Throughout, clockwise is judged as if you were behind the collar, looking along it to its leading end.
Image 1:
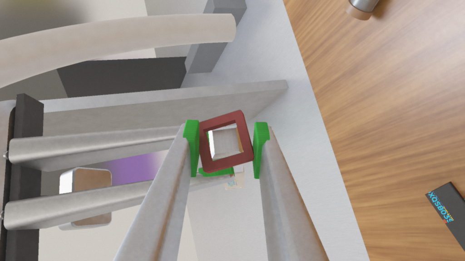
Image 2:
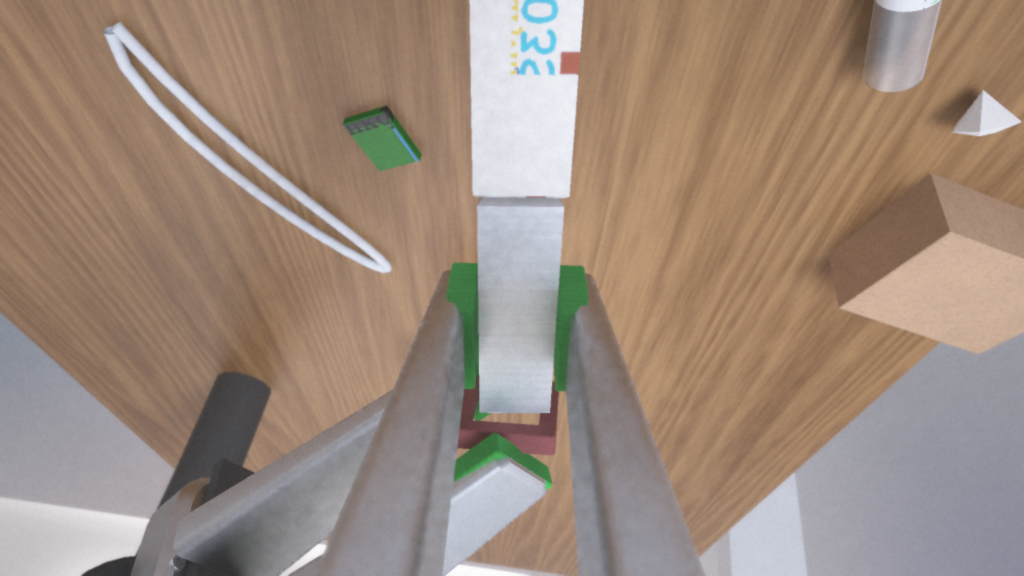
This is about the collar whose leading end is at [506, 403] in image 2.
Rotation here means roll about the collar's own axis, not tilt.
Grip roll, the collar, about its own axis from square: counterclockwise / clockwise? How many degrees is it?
Counterclockwise, 15°
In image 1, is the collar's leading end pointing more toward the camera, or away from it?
Away
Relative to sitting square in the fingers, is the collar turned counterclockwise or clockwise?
Counterclockwise
